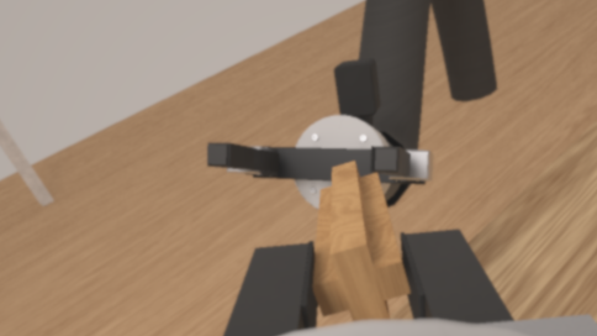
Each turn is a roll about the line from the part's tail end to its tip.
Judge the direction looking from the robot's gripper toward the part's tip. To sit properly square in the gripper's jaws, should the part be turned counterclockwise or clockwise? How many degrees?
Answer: clockwise, 11°

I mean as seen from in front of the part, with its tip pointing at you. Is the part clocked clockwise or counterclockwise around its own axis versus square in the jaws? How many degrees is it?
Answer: clockwise, 11°

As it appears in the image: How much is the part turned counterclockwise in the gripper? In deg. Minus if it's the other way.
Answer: 11

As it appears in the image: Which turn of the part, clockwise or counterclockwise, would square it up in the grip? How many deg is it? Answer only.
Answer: clockwise, 11°
